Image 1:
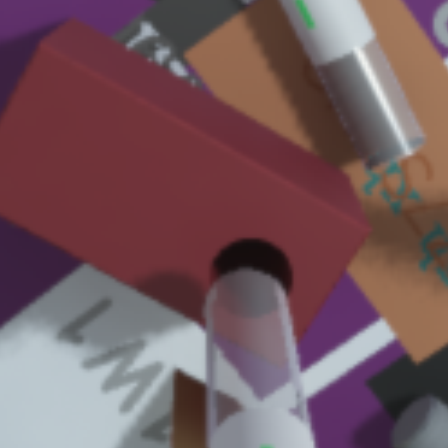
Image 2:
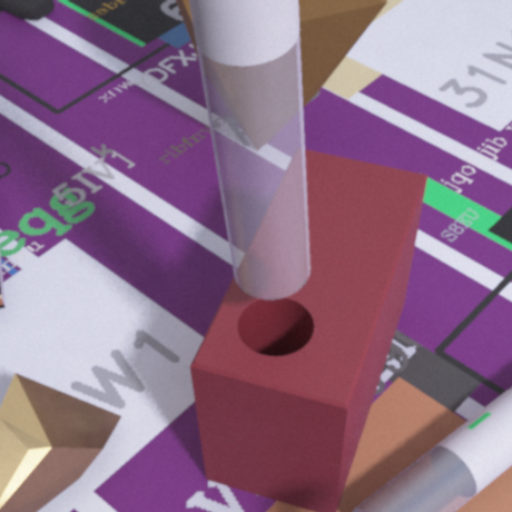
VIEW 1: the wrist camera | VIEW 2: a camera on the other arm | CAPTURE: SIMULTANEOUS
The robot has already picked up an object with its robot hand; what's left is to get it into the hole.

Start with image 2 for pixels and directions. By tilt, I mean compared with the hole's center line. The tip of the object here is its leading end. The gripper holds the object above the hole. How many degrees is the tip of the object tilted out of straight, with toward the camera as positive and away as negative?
-2°

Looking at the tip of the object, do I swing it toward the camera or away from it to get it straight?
Toward

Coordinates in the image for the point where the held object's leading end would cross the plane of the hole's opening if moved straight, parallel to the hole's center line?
(273, 322)

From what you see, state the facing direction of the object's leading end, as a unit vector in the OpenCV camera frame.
[0.07, 0.53, 0.84]

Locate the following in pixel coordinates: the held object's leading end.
(272, 273)

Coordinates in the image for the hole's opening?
(275, 325)

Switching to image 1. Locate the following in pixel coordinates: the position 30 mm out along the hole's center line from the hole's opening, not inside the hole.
(254, 333)

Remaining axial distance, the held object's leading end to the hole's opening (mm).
15.0 mm

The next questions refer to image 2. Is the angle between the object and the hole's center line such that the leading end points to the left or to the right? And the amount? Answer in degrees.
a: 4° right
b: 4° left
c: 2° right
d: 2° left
a

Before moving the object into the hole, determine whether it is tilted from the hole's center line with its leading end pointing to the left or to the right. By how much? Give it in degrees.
4° right

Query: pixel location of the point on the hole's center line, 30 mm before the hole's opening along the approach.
(275, 220)

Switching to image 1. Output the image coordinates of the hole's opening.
(250, 278)

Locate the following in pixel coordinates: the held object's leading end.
(246, 305)

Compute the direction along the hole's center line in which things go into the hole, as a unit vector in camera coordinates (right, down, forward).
[-0.05, -0.38, 0.92]

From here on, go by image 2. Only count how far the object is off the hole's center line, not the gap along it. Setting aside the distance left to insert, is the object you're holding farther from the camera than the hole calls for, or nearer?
Farther

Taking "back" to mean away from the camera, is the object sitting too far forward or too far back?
too far back

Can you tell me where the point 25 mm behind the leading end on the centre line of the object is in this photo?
(262, 177)

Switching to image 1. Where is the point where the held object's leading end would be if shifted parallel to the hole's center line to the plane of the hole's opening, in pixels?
(244, 280)

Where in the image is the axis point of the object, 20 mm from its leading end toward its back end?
(251, 353)
